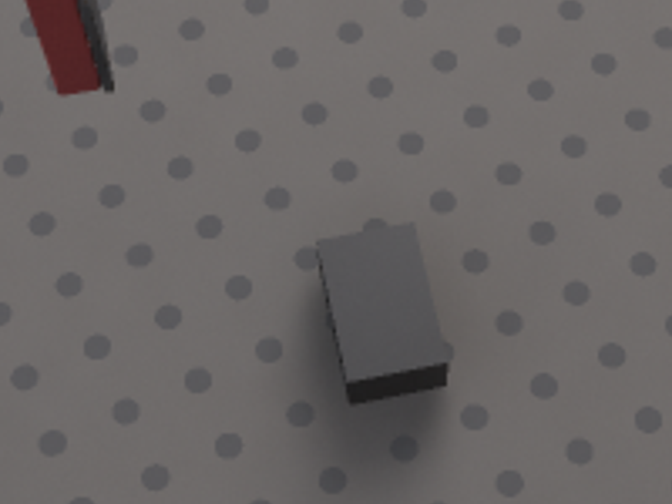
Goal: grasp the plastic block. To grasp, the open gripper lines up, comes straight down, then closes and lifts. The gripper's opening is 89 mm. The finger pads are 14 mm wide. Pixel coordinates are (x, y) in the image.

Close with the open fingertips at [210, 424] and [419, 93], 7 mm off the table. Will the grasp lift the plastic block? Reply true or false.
false
